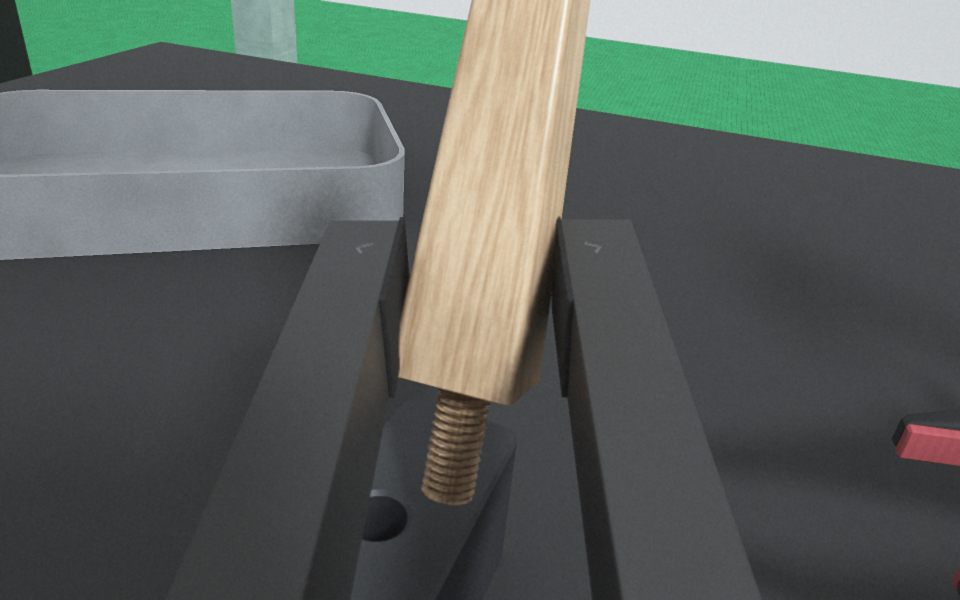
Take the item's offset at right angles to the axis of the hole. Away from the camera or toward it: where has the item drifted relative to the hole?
Toward it
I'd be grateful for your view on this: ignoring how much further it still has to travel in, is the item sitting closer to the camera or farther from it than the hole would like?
closer
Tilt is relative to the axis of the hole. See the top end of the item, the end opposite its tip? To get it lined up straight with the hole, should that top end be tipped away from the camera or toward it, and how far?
Toward the camera, 22 degrees.
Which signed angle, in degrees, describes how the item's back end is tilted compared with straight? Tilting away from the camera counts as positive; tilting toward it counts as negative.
+22°
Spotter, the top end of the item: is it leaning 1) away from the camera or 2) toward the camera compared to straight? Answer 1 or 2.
1
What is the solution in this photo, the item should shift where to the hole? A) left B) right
A
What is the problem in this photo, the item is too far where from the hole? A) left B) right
B
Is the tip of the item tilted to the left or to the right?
The tip is tilted to the left.
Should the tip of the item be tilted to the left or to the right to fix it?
The tip should be tilted to the right.
